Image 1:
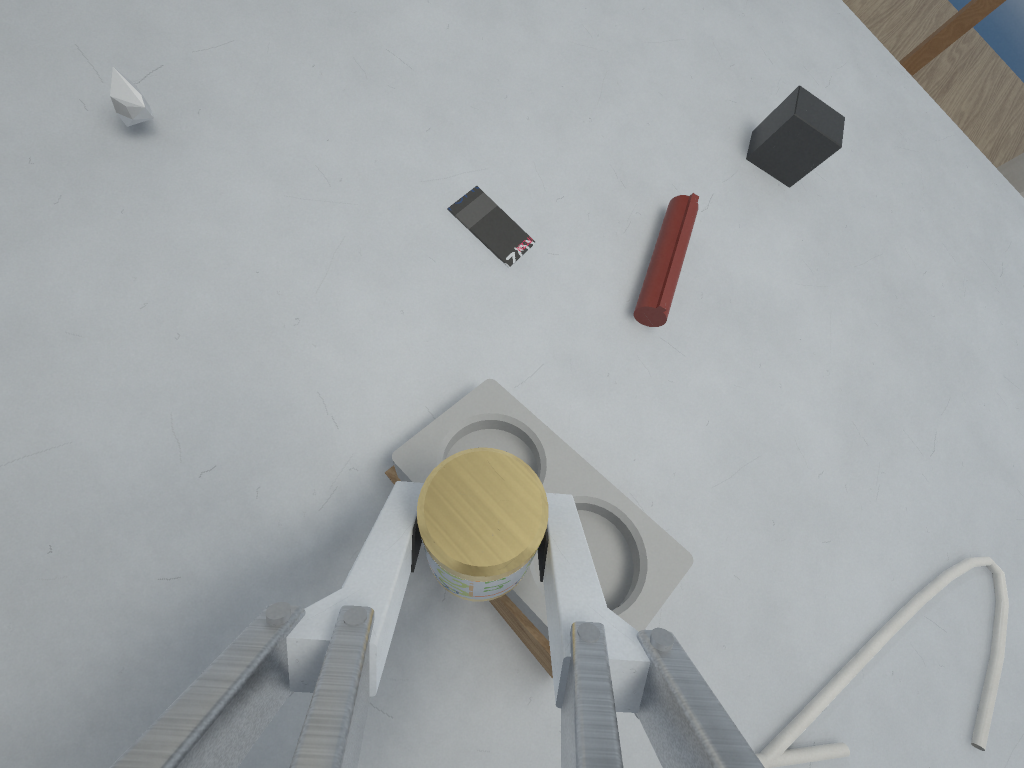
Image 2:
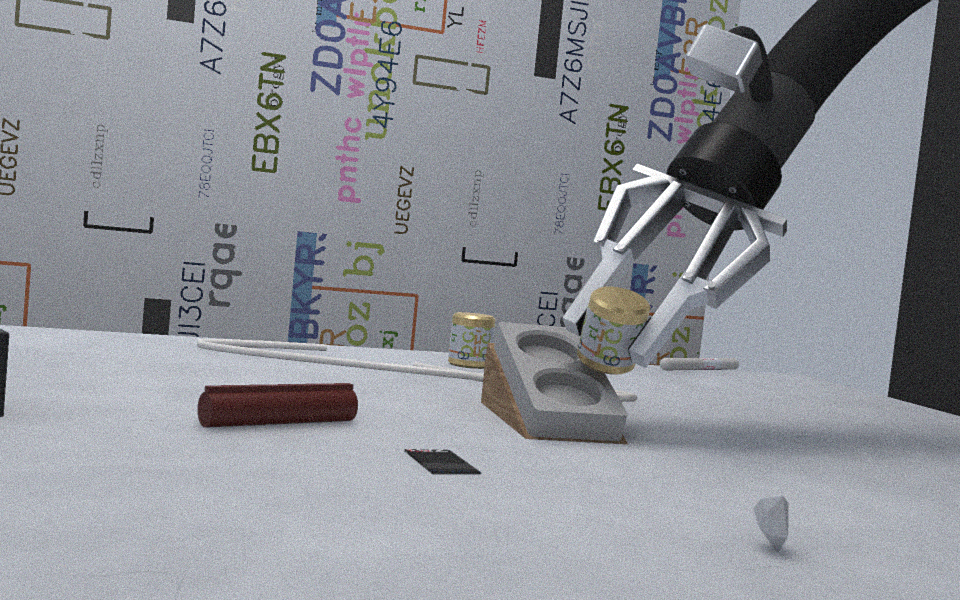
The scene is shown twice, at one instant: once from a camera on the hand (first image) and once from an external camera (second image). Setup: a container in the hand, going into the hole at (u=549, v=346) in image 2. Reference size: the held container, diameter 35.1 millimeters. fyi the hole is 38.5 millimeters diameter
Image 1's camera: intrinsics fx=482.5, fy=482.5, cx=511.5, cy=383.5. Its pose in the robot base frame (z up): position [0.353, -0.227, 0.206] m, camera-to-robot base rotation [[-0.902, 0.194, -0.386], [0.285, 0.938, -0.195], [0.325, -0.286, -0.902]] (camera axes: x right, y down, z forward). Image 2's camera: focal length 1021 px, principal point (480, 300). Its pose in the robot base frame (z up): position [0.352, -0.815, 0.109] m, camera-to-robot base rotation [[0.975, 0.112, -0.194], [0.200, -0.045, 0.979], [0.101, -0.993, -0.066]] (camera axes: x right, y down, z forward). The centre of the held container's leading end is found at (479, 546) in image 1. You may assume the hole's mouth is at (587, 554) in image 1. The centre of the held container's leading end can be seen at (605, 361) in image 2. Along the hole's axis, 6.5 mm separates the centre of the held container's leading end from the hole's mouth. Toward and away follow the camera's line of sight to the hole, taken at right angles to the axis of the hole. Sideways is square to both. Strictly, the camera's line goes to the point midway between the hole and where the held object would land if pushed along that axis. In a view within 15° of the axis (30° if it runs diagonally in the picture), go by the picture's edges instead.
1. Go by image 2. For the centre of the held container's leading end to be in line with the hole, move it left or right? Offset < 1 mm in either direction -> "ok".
left
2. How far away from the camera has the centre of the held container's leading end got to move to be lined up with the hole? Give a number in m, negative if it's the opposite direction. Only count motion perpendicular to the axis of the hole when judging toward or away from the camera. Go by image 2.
0.0160
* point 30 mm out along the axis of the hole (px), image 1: (608, 529)
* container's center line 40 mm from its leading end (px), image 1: (483, 507)
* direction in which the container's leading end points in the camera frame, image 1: [-0.08, 0.54, 0.84]
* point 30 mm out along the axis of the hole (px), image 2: (559, 302)
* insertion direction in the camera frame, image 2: [-0.17, 0.90, 0.40]
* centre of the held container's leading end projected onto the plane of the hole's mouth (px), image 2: (602, 371)
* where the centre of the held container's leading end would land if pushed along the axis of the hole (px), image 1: (479, 550)
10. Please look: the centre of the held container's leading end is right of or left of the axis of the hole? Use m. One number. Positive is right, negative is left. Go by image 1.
-0.0341
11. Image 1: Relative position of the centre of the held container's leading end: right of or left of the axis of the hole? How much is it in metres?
left, 0.0341 m
